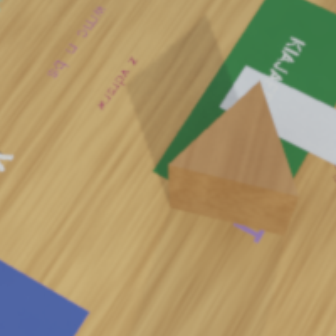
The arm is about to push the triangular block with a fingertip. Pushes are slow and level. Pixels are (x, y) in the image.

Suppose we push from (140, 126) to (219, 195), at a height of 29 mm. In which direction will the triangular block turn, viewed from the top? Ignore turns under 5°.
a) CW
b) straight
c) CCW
c
